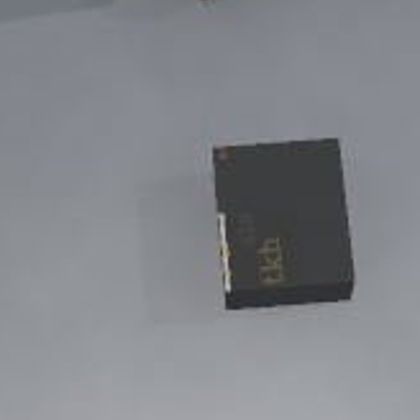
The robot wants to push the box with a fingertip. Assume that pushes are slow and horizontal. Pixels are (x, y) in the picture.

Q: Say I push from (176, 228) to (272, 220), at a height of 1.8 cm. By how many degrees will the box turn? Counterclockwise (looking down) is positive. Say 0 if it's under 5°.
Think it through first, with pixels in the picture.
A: In the picture, it goes mostly right.
The center of mass is at (282, 224). Projected to the push's height, it's at (282, 218).
The push's line passes through the center of mass.
Pushing right, through the center of mass, slides it with almost no turn.
Answer: 0
